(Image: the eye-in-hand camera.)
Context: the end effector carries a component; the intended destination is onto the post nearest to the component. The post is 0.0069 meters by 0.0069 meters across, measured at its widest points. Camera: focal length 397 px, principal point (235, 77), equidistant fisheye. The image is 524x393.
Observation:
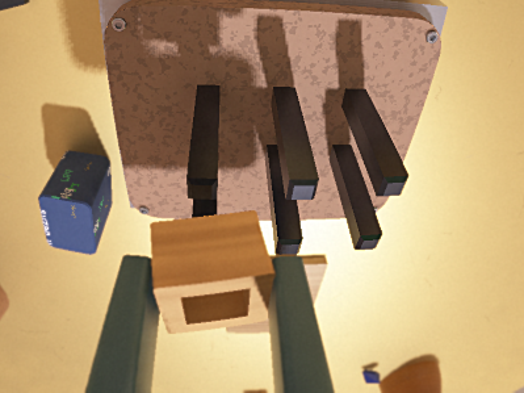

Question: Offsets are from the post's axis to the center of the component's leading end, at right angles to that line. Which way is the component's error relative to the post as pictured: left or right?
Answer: Right
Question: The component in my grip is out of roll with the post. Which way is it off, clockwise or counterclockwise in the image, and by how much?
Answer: Counterclockwise, by 2°.
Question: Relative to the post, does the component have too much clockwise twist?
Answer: No.
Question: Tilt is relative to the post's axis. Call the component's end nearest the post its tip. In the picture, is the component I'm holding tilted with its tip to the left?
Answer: Yes
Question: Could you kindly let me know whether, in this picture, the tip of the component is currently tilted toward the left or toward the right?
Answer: The tip is tilted toward the left.
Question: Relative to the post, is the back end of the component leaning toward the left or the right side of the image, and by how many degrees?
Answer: Toward the right side, 10 degrees
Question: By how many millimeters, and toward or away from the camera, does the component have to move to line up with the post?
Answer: 3 mm toward the camera.
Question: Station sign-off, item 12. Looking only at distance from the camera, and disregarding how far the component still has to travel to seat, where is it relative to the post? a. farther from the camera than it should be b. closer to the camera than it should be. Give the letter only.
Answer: a
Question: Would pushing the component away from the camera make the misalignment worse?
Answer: Yes
